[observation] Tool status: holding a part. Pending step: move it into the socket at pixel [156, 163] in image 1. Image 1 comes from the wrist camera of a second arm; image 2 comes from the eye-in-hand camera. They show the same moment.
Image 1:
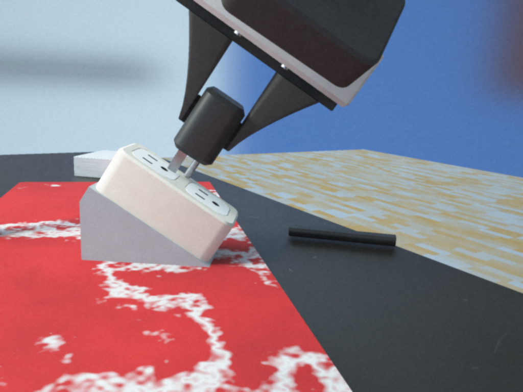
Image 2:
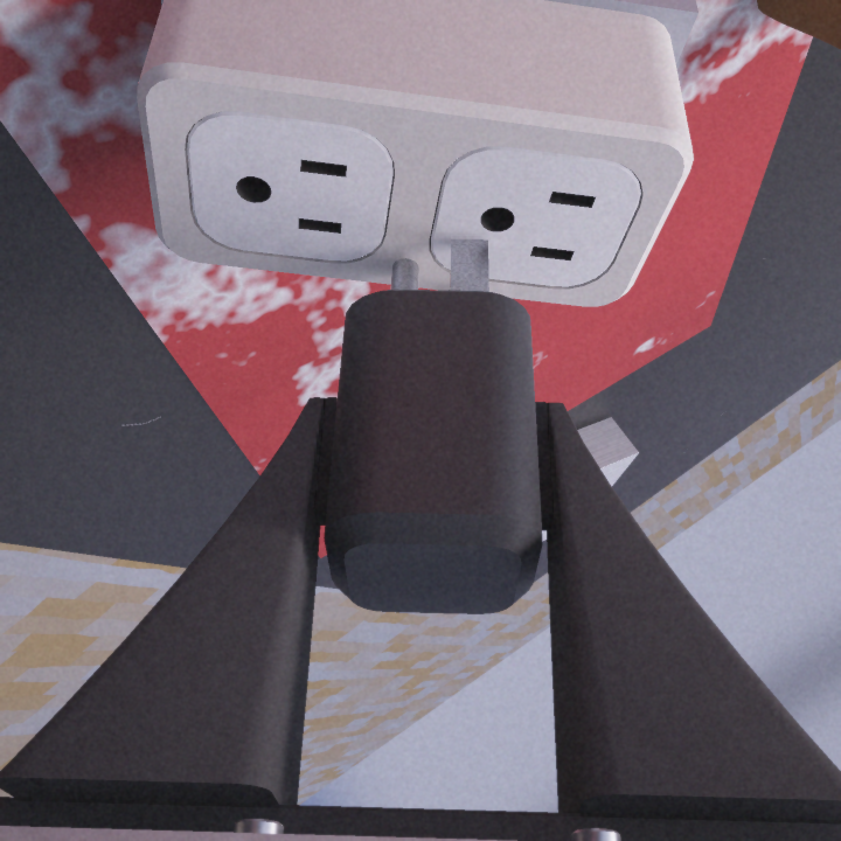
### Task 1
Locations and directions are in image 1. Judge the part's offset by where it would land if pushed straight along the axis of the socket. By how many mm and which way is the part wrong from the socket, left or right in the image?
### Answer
15 mm right

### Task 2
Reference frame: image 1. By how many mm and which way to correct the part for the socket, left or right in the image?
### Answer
15 mm left

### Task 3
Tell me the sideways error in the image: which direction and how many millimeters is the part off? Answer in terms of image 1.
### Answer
Right, 15 mm

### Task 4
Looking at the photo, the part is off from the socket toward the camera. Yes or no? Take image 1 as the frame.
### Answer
No
